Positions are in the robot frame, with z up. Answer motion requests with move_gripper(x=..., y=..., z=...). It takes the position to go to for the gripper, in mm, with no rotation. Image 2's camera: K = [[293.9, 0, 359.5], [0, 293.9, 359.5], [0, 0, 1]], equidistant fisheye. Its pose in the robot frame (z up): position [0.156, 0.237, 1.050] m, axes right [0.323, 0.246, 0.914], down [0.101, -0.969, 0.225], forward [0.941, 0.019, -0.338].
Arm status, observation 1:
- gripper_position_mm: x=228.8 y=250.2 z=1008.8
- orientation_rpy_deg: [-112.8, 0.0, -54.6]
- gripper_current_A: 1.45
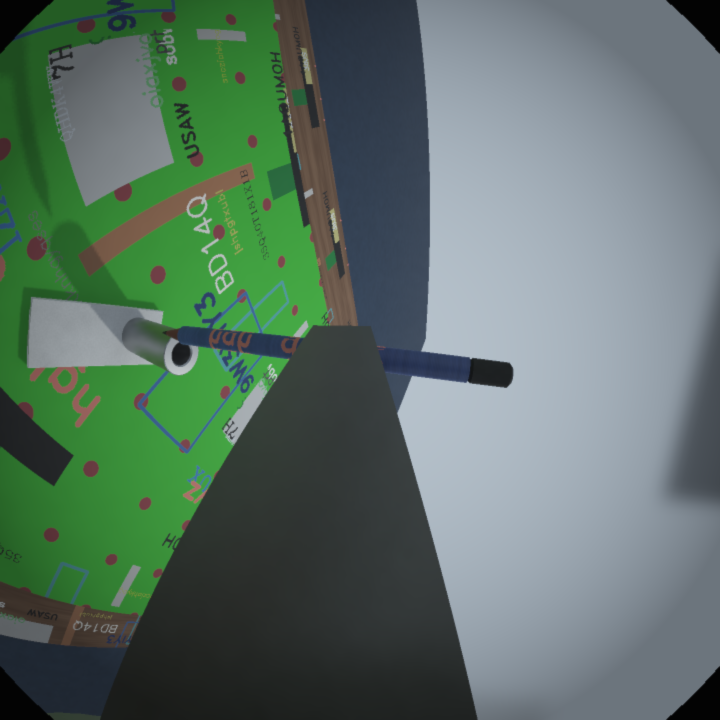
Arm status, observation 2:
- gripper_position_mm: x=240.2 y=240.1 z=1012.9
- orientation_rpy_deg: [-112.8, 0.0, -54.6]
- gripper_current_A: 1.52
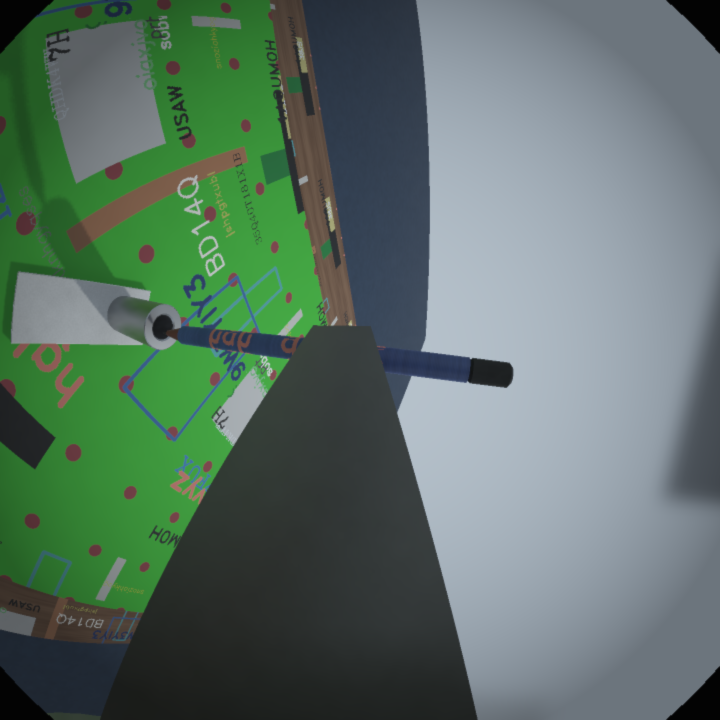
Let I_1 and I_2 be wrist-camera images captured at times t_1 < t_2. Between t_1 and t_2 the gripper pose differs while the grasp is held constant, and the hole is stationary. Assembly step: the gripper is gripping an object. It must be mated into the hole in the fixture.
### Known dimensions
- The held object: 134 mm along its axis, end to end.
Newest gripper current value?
1.52 A

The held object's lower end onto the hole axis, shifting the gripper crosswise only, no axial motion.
move_gripper(x=242.4, y=242.1, z=1012.9)

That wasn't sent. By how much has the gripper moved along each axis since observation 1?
x=11.4 y=-10.1 z=4.1

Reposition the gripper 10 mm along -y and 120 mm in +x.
move_gripper(x=360.2, y=230.1, z=1012.9)
